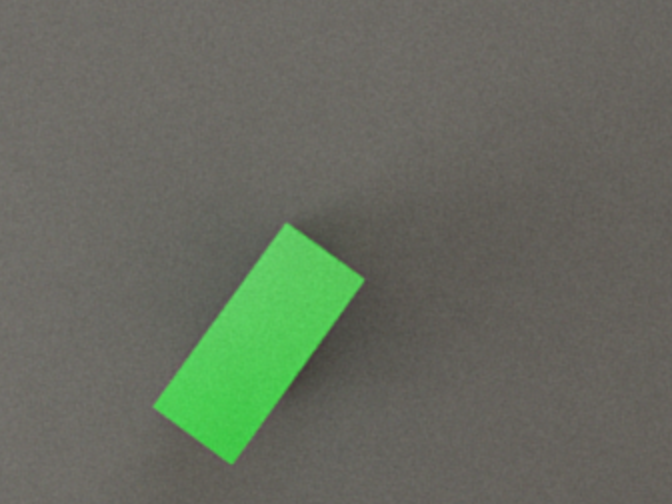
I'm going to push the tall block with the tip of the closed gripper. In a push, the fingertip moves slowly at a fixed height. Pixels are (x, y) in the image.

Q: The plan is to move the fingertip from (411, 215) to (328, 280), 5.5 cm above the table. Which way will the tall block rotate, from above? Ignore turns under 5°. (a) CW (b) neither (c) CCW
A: b
